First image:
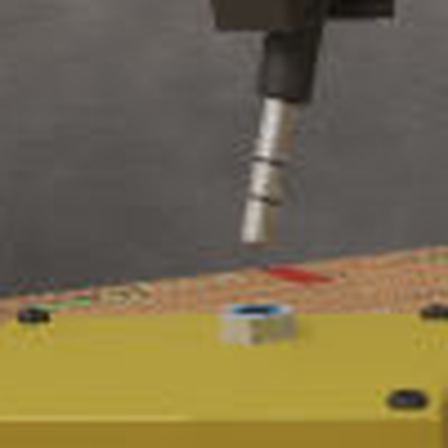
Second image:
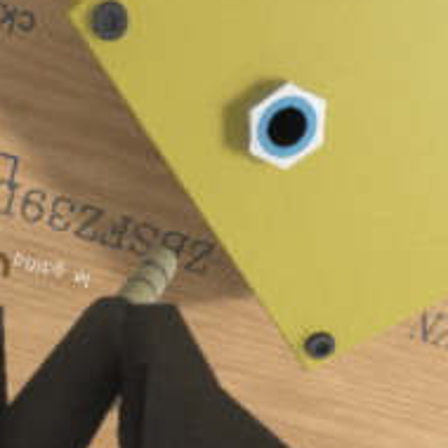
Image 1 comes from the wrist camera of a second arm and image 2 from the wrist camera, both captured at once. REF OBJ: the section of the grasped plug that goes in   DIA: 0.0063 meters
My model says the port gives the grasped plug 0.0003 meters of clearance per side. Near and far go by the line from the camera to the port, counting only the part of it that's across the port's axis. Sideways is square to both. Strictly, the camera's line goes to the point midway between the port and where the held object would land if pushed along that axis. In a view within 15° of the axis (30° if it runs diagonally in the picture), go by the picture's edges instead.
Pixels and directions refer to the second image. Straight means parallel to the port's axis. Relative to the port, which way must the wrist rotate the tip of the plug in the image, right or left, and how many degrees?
Left, 15 degrees
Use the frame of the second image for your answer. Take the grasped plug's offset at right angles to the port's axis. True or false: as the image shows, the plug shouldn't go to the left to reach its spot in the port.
True
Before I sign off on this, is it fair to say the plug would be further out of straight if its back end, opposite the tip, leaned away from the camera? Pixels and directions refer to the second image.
No
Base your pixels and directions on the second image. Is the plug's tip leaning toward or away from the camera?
It's leaning away from the camera.
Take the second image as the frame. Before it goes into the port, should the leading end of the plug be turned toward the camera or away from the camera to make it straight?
toward
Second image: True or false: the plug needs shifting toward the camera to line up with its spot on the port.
True
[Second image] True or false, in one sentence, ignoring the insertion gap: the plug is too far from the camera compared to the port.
True, it is too far from the camera.
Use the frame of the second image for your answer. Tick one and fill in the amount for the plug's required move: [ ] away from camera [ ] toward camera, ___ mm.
Toward camera, 9 mm
